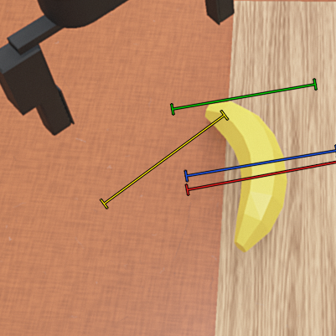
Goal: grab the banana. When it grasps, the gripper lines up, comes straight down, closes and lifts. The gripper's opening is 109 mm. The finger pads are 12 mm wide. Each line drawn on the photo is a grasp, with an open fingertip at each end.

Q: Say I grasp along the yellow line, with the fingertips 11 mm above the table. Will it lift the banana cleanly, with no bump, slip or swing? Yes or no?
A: No
